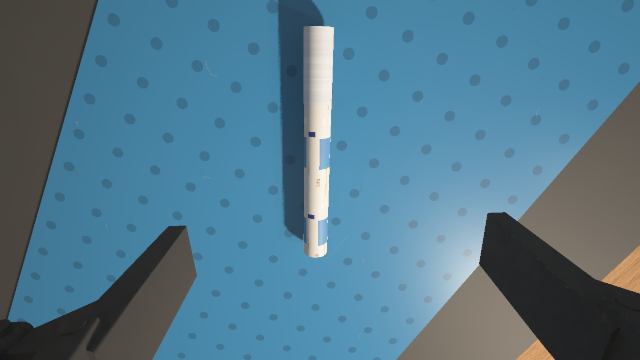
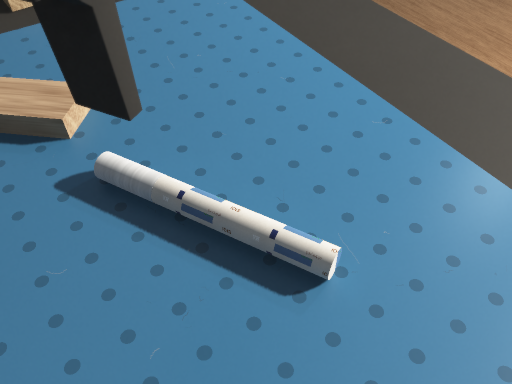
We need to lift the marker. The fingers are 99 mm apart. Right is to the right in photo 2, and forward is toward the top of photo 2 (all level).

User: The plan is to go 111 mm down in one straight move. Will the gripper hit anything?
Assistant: Yes
